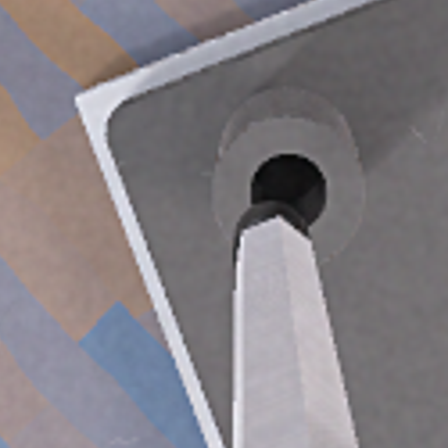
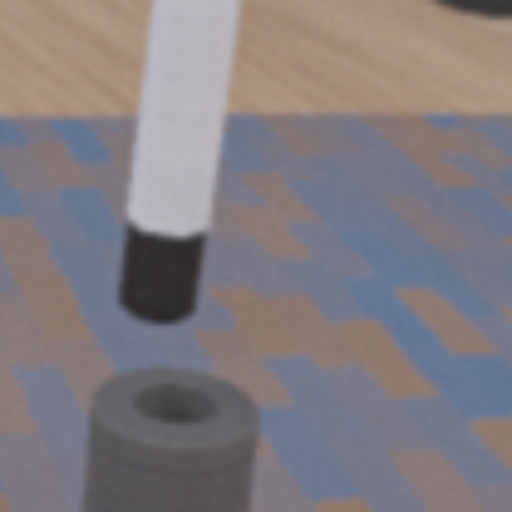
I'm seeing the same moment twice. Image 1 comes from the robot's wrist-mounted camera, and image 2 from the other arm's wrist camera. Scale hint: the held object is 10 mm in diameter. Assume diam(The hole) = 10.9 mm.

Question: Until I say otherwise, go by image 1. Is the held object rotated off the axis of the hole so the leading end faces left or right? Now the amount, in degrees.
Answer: 1 deg left
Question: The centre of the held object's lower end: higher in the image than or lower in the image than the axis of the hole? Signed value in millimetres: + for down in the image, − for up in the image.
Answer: 3
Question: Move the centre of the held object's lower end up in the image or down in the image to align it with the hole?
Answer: up
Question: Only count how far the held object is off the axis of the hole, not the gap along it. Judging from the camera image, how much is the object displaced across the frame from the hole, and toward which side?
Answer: 2 mm toward the left
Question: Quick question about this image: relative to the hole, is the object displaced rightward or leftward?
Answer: It's displaced leftward.
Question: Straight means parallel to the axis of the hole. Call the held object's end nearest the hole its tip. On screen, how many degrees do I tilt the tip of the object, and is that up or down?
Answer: 2°, up
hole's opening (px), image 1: (288, 192)
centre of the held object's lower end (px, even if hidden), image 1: (271, 238)
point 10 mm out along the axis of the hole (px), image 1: (289, 207)
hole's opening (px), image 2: (175, 404)
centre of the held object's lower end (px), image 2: (155, 311)
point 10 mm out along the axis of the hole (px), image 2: (183, 332)
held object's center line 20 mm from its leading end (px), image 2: (175, 159)
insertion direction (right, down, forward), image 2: [-0.08, 0.95, 0.31]
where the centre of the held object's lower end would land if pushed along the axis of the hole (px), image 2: (146, 408)
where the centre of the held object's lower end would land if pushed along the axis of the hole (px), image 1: (271, 217)
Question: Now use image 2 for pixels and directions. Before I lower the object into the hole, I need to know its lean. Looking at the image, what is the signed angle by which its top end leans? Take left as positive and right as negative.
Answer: -2°
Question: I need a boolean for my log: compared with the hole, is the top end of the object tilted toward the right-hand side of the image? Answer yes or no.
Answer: yes
